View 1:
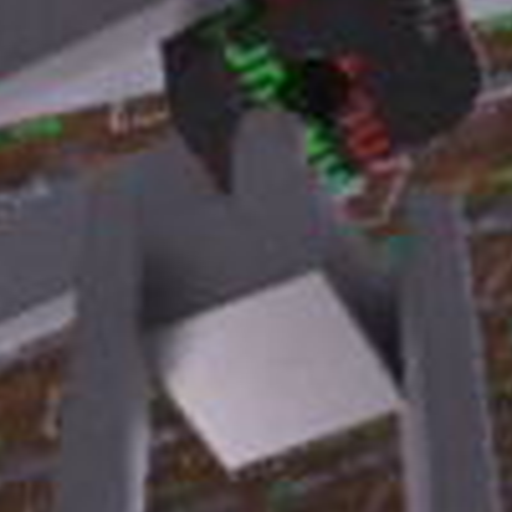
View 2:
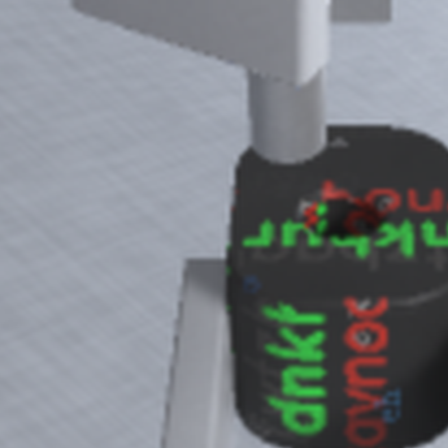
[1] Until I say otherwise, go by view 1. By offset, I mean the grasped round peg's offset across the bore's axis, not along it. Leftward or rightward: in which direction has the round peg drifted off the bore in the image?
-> Leftward
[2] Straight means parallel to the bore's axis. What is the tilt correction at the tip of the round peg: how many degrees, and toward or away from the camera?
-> 2° away from the camera
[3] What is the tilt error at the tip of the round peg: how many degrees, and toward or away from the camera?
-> 2° toward the camera
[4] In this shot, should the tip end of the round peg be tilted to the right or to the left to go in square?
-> It should be tilted to the left.
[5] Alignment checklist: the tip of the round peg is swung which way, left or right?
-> right
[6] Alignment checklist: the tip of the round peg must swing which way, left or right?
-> left
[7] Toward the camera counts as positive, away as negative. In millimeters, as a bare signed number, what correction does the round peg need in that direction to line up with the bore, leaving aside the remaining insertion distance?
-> -4
